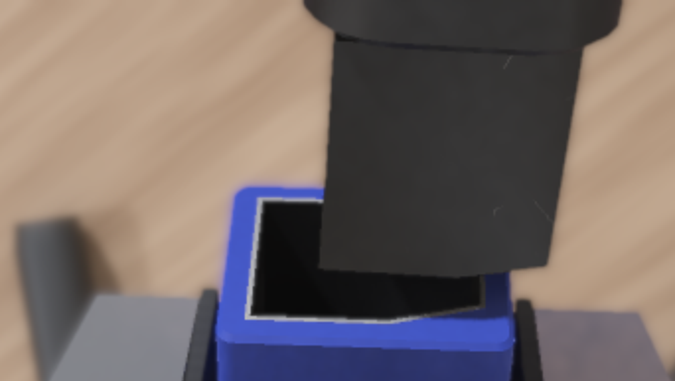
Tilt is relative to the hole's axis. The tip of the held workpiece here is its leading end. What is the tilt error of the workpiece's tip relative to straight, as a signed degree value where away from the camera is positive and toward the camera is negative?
-6°
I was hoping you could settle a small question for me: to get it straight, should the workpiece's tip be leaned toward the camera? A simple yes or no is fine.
No
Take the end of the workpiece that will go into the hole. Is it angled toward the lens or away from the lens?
Toward the lens
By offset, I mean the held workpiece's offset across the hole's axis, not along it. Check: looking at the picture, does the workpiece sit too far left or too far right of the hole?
Too far right
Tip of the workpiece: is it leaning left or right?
Left.
